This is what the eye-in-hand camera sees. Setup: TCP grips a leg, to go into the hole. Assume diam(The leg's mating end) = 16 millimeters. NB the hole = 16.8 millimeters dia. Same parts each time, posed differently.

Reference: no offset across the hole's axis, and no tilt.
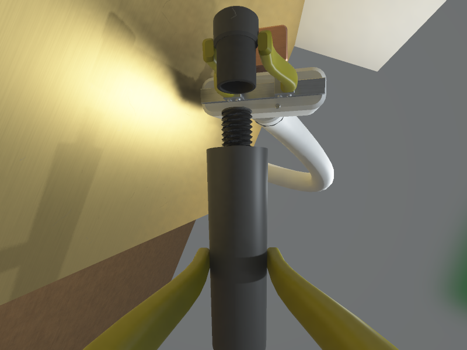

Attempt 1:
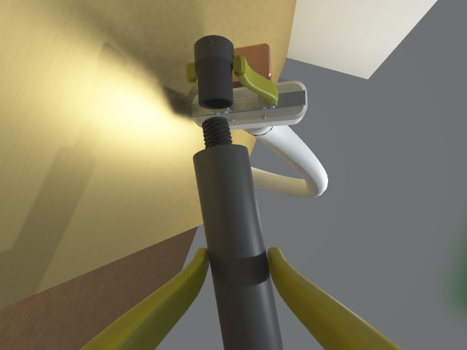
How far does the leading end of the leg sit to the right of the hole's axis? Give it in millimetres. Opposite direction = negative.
-1.0
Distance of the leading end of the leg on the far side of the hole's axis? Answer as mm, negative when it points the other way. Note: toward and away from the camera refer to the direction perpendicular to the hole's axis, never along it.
1.3
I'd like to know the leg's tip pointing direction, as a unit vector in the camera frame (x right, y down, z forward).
[-0.17, -0.96, 0.21]

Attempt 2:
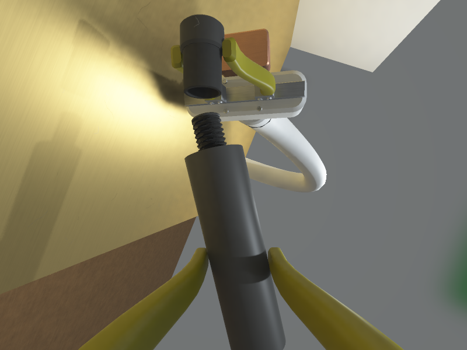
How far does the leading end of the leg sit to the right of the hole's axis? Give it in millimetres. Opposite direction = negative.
1.2
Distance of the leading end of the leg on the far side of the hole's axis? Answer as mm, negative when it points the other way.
2.3
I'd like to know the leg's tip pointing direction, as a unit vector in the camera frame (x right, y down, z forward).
[-0.23, -0.97, 0.07]

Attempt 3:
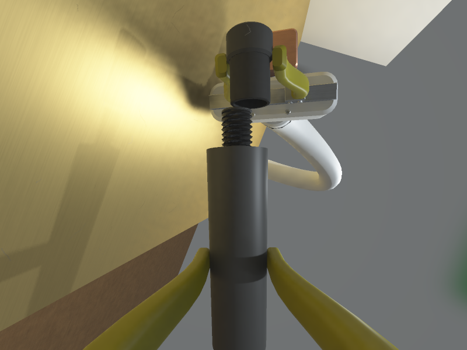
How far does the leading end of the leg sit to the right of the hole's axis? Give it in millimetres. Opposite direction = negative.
-6.8
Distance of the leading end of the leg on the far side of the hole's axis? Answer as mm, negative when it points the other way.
2.0
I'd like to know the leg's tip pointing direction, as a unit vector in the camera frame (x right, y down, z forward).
[-0.01, -1.00, -0.01]

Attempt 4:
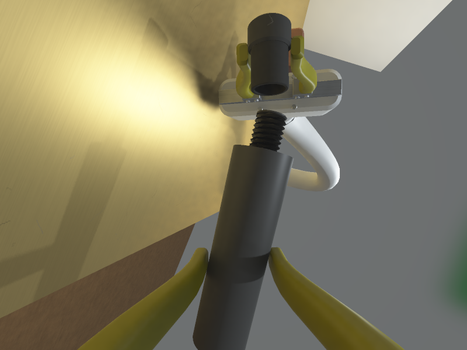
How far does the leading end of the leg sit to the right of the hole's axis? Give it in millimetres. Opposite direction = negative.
1.0
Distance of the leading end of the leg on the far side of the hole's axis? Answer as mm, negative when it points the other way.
-5.9
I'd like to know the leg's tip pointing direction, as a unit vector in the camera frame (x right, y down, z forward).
[0.23, -0.97, 0.00]

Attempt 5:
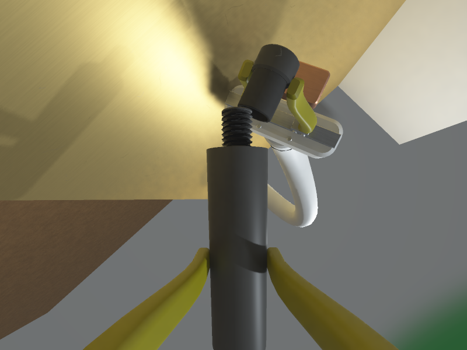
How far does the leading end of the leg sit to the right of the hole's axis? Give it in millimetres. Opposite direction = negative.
-8.7
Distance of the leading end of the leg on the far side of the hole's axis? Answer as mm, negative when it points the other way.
-7.8
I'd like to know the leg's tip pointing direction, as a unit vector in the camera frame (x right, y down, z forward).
[-0.01, -1.00, -0.01]
